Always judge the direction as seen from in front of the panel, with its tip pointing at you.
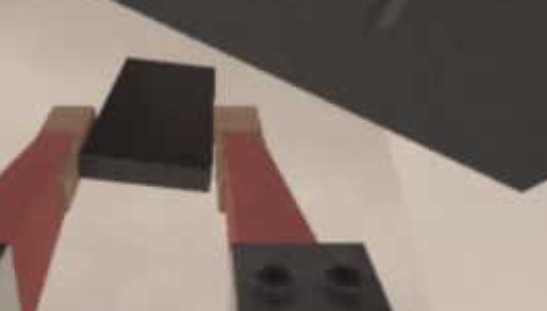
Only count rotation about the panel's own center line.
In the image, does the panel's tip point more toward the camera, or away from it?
away

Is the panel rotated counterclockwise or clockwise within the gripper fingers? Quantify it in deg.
counterclockwise, 6°

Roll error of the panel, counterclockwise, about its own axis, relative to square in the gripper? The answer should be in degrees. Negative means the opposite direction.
6
